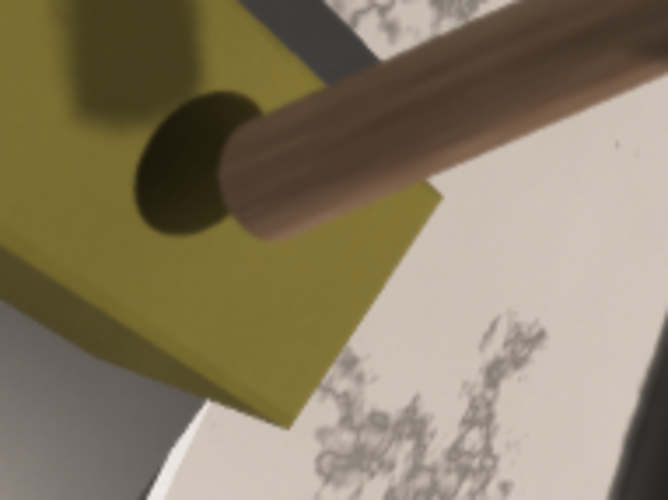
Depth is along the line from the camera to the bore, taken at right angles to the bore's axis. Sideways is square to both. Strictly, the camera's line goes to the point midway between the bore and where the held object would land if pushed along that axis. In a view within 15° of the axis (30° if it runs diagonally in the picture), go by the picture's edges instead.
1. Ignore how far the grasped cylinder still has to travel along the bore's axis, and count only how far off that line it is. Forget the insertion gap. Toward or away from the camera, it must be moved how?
Away from the camera

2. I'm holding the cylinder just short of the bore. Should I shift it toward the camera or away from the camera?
I should shift it away from the camera.

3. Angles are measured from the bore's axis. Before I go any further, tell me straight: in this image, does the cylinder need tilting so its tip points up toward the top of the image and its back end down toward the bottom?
Yes
